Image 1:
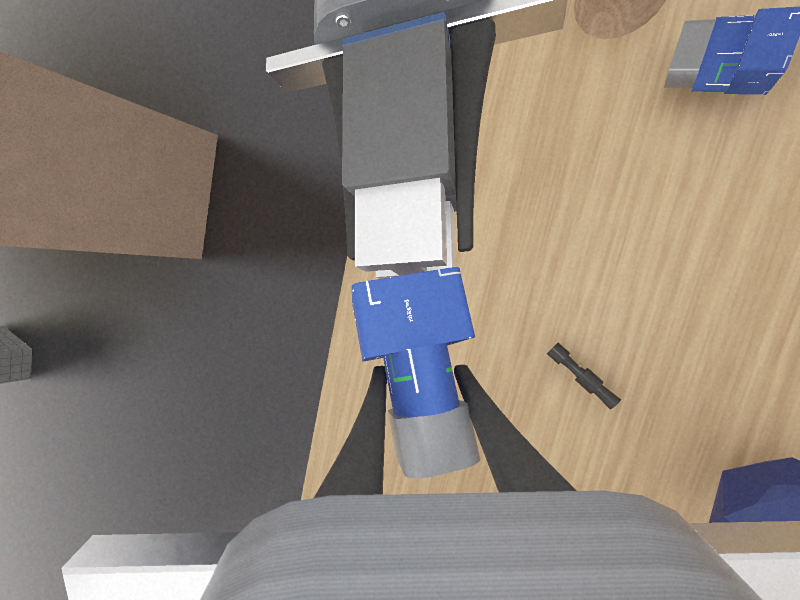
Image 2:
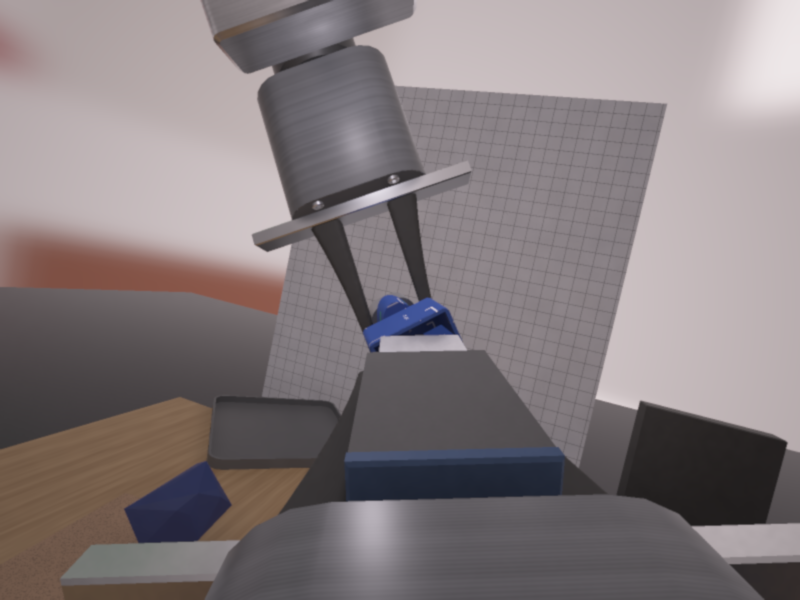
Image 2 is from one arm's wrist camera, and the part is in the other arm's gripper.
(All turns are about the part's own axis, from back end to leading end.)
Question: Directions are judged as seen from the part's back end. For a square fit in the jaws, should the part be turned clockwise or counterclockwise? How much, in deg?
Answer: 5.9° counterclockwise

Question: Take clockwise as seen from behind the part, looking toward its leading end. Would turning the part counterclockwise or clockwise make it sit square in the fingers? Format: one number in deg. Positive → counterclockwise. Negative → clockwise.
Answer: +5.9

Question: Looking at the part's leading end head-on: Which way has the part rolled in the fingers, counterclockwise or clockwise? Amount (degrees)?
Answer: 5.9° counterclockwise
